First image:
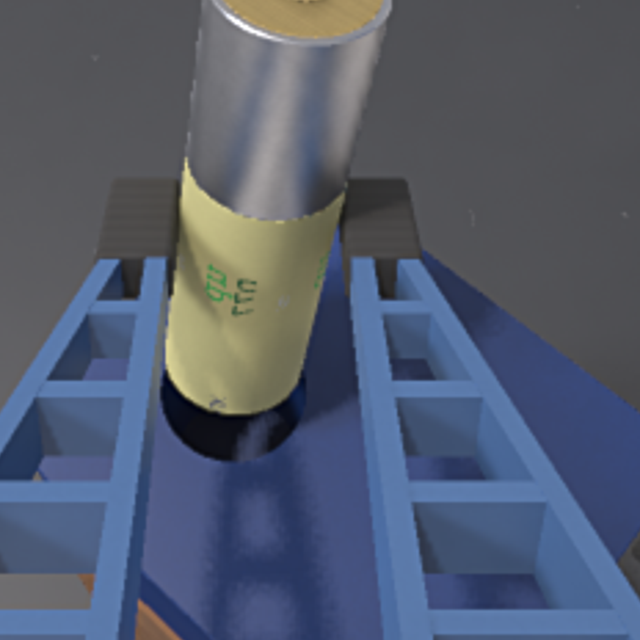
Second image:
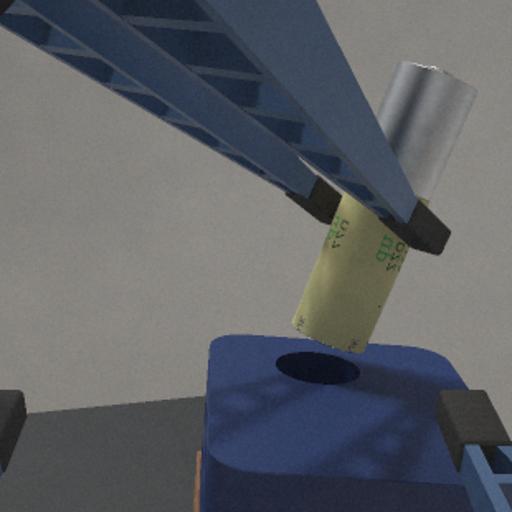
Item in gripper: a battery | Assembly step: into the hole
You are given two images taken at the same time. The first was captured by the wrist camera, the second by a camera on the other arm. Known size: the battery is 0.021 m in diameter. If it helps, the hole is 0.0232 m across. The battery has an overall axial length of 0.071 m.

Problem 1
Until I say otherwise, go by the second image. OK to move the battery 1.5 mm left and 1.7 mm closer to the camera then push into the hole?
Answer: No. Tilt the battery's back end 14.7° left and 7.4° closer to the camera, pivoting on its tip. Then make that move, and slide it straight in.
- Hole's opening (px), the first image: (233, 390)
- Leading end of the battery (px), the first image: (233, 357)
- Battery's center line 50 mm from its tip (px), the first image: (276, 115)
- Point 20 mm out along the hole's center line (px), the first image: (230, 342)
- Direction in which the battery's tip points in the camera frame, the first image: [-0.12, 0.70, 0.71]
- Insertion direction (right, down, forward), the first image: [0.00, 0.49, 0.87]
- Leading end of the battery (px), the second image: (327, 337)
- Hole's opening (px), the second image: (317, 367)
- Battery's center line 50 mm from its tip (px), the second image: (403, 156)
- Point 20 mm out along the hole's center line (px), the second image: (327, 296)
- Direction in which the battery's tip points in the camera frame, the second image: [-0.35, 0.89, 0.30]
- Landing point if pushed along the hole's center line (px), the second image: (323, 365)
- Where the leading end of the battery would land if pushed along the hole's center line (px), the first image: (234, 376)

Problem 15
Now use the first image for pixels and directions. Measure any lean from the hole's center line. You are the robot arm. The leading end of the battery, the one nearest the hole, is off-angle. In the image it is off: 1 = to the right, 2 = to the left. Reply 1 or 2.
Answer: 2
